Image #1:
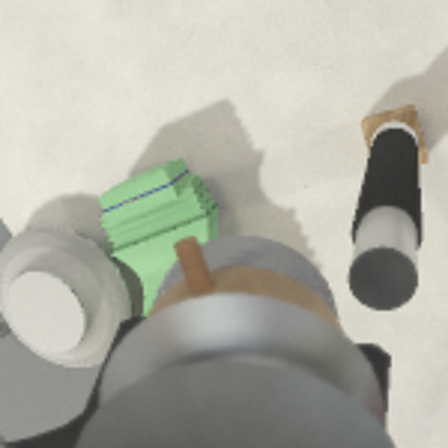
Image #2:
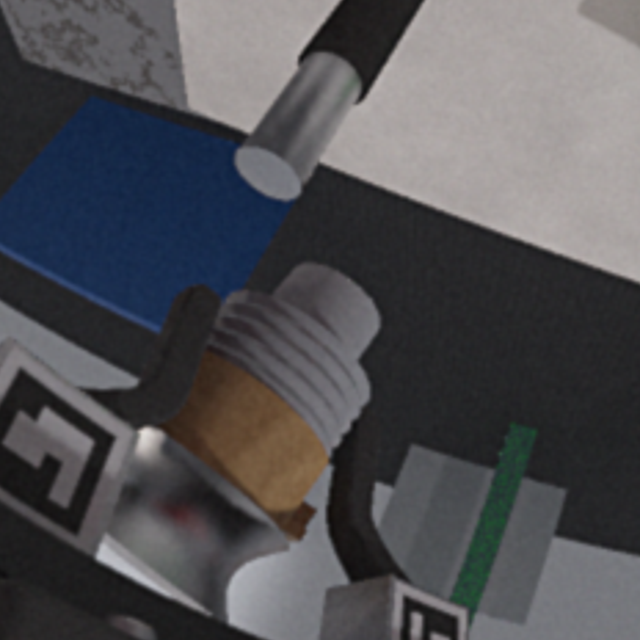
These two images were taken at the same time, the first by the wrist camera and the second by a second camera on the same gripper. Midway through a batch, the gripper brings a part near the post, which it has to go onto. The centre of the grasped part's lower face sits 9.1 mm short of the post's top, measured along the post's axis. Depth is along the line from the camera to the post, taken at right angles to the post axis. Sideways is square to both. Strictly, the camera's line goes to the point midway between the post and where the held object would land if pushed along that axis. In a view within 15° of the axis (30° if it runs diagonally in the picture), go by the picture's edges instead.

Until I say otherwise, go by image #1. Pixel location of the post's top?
(383, 279)
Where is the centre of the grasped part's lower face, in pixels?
(247, 287)
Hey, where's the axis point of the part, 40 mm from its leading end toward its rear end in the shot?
(240, 434)
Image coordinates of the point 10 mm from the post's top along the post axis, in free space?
(380, 304)
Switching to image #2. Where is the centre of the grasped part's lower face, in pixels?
(335, 300)
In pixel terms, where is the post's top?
(267, 174)
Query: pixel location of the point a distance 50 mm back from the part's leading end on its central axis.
(135, 551)
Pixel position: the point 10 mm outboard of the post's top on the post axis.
(236, 222)
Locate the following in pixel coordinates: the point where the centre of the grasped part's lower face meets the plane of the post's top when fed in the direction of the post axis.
(357, 256)
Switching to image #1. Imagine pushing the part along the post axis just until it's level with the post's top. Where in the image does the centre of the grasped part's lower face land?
(258, 267)
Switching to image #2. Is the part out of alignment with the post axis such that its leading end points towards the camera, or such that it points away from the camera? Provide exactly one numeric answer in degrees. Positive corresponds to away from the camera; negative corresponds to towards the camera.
4
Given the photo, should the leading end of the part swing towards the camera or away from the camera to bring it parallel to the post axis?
Towards
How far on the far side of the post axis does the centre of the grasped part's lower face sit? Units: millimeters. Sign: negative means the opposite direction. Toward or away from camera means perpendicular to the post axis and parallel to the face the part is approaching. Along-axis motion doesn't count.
8.6
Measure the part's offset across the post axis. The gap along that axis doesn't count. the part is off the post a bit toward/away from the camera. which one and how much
away, 8.6 mm
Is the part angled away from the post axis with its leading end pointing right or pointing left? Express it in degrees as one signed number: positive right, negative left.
10
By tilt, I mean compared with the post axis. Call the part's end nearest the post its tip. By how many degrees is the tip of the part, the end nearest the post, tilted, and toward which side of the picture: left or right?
10° to the right
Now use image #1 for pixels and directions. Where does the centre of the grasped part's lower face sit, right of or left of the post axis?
Left
